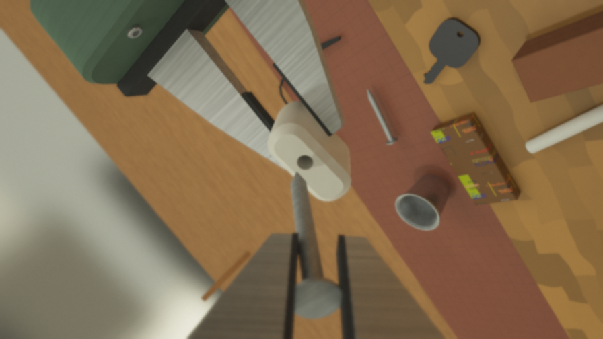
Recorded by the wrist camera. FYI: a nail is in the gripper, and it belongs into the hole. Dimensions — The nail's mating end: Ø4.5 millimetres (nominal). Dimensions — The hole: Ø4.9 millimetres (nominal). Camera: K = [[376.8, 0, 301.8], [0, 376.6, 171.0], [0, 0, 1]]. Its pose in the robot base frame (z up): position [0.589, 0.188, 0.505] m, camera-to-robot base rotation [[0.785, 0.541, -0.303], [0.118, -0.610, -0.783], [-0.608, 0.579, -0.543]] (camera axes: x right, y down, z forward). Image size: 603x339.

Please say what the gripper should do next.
Tilt the nail's rear end 10° left, pivoting on its tip. Move the nail 1.8 mm right and 2.9 mm closer to the camera. Then guide it straight in.

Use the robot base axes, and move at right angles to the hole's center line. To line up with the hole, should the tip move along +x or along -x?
+x

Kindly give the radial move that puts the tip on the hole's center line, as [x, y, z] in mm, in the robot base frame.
[1.1, 2.7, -1.9]

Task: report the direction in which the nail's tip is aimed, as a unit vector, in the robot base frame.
[-0.60, -0.39, -0.70]

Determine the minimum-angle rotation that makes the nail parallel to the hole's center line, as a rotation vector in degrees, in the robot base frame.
[3, -9, 3]
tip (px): (296, 172)
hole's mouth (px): (305, 162)
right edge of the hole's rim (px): (313, 164)
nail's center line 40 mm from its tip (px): (311, 270)
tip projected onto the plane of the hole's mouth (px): (297, 169)
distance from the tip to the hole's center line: 3.5 mm
